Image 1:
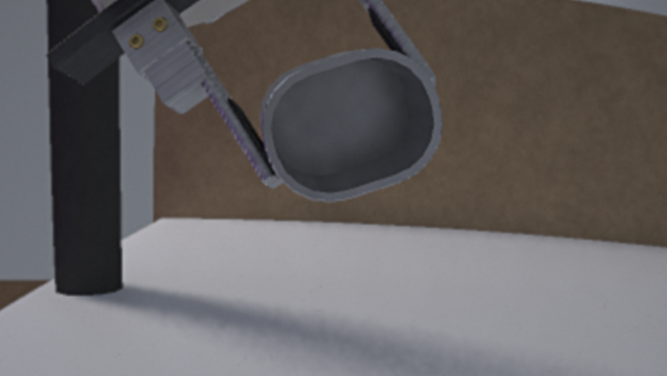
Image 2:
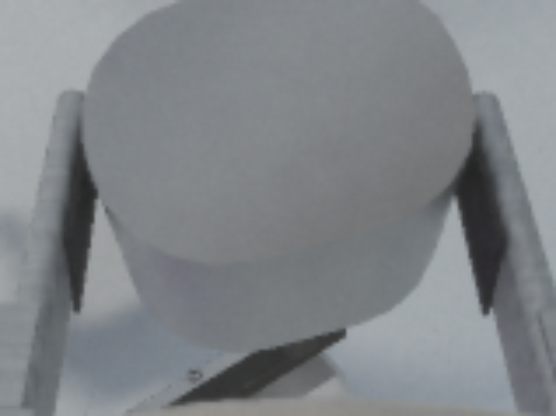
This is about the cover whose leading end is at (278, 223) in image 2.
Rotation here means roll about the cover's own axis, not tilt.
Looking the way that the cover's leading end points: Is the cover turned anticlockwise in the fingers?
Yes
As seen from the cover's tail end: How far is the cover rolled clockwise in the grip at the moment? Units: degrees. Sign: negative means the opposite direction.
-15
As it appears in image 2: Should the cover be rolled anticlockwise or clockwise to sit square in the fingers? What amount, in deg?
15 degrees clockwise
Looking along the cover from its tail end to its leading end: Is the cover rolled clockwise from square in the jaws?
No
